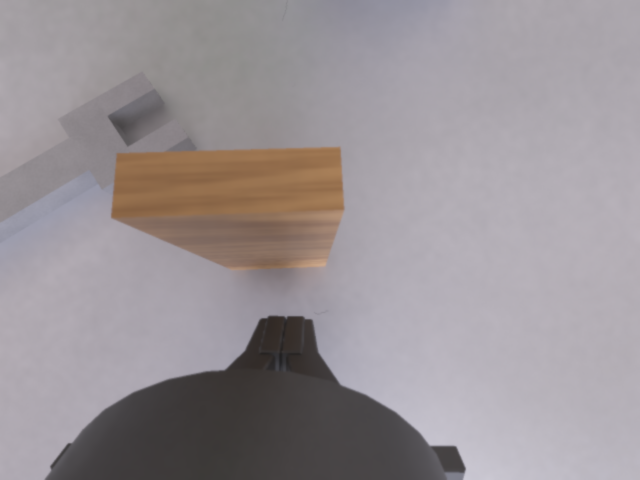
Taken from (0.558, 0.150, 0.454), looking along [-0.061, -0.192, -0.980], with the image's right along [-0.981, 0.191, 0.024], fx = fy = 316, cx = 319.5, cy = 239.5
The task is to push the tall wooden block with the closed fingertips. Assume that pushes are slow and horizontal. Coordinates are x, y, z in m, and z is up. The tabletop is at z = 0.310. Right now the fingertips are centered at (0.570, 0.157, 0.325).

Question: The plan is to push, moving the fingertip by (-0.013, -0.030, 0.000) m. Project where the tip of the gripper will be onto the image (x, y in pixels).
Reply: (304, 247)

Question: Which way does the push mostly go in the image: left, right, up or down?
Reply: up

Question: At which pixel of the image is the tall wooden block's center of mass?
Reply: (264, 233)

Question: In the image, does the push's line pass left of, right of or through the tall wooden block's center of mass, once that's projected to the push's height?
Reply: Right of it

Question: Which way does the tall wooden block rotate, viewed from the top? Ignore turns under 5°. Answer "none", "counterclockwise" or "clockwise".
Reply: counterclockwise

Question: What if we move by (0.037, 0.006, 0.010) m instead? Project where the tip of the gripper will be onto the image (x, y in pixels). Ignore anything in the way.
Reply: (183, 367)

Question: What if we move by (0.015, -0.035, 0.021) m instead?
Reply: (221, 239)
